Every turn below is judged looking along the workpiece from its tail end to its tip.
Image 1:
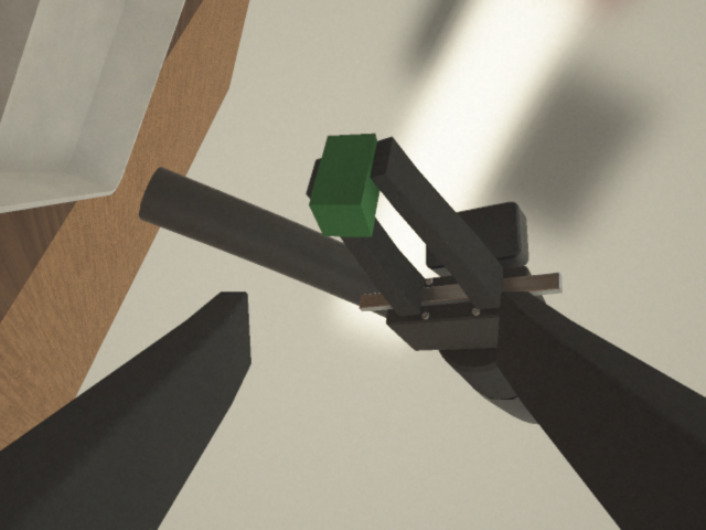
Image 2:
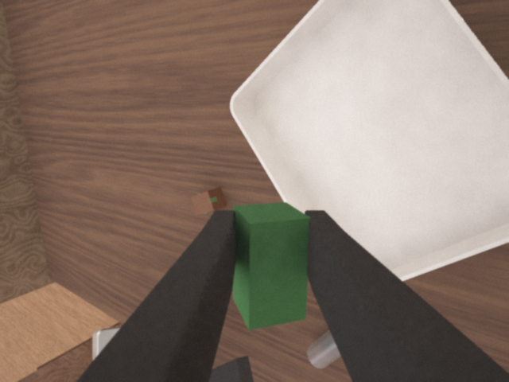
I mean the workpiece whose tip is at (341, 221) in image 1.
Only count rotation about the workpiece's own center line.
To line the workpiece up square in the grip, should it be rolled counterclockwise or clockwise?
clockwise
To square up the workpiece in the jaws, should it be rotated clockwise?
yes
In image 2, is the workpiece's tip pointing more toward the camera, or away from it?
away
